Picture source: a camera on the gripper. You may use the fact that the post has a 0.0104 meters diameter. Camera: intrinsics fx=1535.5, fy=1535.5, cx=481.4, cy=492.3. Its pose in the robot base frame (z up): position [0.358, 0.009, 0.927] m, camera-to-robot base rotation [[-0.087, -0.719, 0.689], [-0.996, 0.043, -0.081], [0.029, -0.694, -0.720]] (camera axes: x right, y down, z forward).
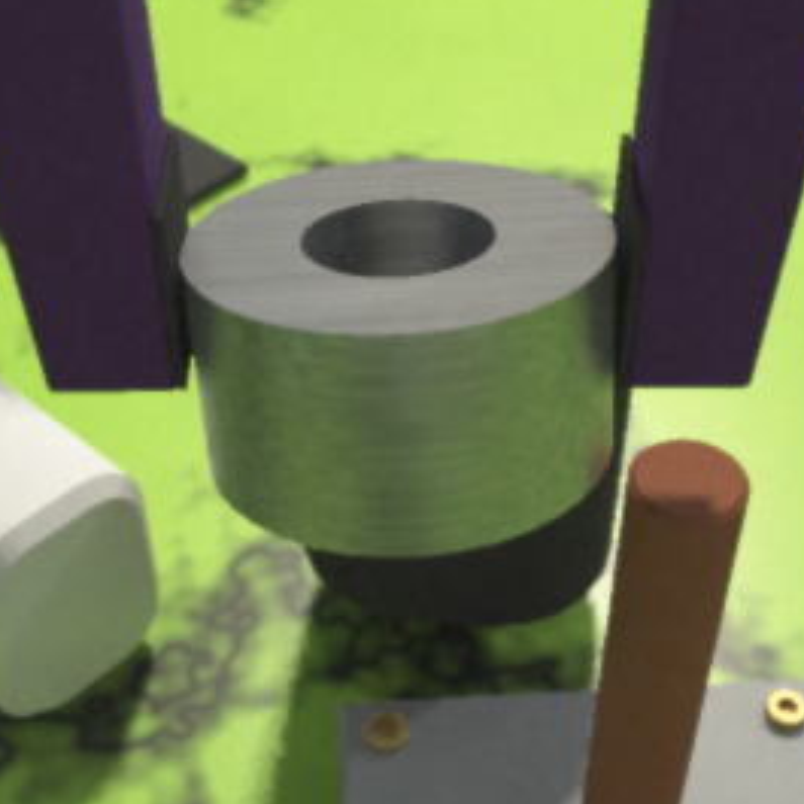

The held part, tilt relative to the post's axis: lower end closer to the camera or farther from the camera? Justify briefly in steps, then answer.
Lower end at (411, 444)
10 mm back along its center line: (404, 333)
If it were straight, that would be at (410, 350)
The difference has a component of 19.4 px farther from the camera
At about 8.59 px/mm, that's 19.4 / 8.59 = 2.3 mm
Its tail end leans asin(2.3 / 10) = 13° that way, so its lower end points closer to the camera
Answer: Closer
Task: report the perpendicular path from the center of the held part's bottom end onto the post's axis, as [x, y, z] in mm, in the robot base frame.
[-1.2, -23.1, 0.0]
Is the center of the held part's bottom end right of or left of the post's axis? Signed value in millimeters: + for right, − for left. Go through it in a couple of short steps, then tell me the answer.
Lower end at (411, 444), post at (689, 476)
Gap along the axis ≈ 3.9 mm
Pushed straight on, it lands at (411, 478)
Its miss has a component of 276.8 px left
Scale that way ≈ 12.05 px/mm
Offset = 276.8 / 12.05 = 23.0 mm
Answer: -23.0
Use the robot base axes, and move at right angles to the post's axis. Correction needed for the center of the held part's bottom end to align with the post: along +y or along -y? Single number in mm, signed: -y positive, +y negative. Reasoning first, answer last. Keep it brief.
Move right ≈ 23.0 mm, along [-0.18, -0.98, 0.00]
Move farther from the camera ≈ 3.0 mm, along [0.98, -0.18, 0.00]
y: 23.0 × -0.98 + 3.0 × -0.18 = -23.1 mm
Answer: 23.1
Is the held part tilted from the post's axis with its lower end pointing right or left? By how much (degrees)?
Right, 4°
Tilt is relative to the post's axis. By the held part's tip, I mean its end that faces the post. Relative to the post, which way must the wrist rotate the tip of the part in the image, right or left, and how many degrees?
Left, 4 degrees
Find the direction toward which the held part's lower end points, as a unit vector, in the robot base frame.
[-0.24, -0.04, -0.97]
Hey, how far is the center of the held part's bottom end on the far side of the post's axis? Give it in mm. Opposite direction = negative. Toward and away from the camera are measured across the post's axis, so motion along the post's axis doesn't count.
-3.0
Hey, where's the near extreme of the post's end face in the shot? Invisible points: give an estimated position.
(689, 515)
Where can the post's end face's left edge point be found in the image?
(635, 472)
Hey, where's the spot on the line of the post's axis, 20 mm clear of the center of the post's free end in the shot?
(723, 287)
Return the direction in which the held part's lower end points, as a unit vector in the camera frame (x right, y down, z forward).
[0.03, 0.84, 0.54]
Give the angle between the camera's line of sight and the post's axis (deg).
45°
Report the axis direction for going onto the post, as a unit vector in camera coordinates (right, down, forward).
[-0.03, 0.69, 0.72]
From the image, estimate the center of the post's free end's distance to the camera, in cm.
12.9 cm
